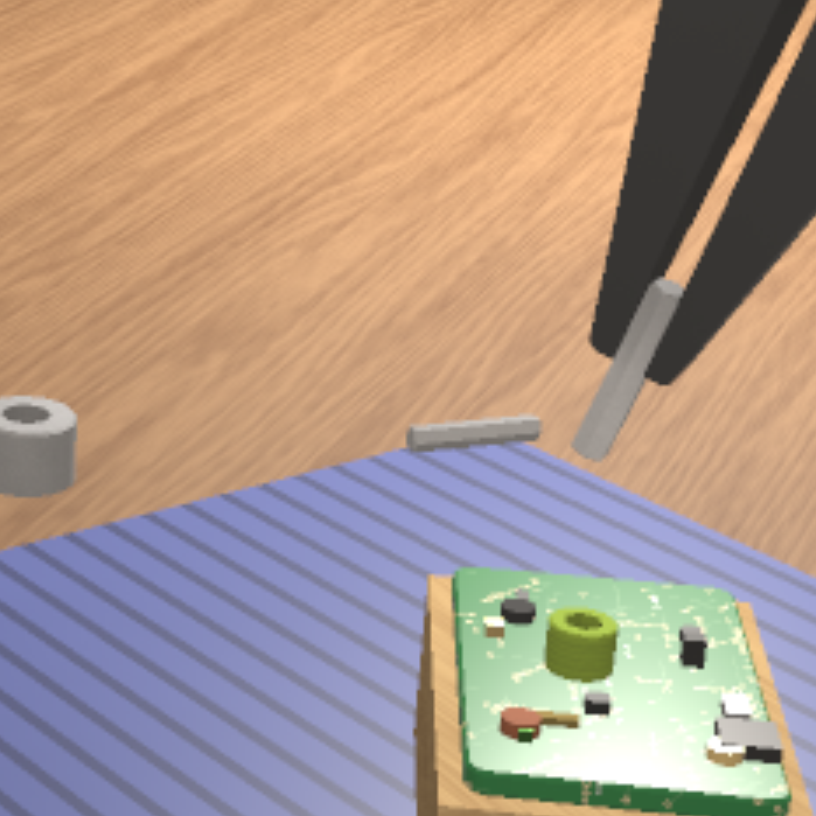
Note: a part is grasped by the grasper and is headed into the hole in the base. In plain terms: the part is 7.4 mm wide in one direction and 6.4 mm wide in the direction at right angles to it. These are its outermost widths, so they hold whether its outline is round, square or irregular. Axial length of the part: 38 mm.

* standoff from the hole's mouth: 35.7 mm
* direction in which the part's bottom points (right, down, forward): [-0.23, 0.82, 0.53]
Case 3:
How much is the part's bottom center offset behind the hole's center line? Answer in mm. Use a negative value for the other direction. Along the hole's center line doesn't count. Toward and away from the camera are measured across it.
+0.1
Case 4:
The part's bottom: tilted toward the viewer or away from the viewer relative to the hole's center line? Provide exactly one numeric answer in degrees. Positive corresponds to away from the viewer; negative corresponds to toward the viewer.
+7
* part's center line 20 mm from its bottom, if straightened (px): (599,353)
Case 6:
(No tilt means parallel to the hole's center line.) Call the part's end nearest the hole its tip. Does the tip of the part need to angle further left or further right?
Further right
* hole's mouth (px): (583,621)
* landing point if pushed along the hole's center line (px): (569,619)
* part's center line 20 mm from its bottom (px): (631,366)
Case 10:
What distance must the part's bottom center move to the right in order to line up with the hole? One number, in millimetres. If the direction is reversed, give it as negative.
+2.6
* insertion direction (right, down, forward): [0.01, 0.94, 0.35]
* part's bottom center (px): (588,451)
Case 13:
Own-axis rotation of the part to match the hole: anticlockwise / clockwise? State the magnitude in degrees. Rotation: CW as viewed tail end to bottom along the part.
Unclear from this view: probably between 11° clockwise and 29° anticlockwise. A closer look or another angle would help.
